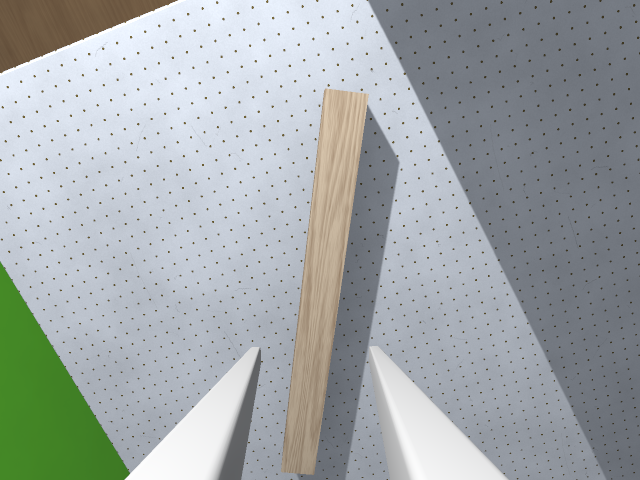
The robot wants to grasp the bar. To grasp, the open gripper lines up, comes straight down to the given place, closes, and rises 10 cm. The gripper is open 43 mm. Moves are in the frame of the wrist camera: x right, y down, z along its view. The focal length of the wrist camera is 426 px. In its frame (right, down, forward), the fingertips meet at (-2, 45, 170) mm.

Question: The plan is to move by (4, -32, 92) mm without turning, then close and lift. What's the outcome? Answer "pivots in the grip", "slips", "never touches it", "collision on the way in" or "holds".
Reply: holds

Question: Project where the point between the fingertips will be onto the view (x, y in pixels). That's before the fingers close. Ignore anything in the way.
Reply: (324, 261)
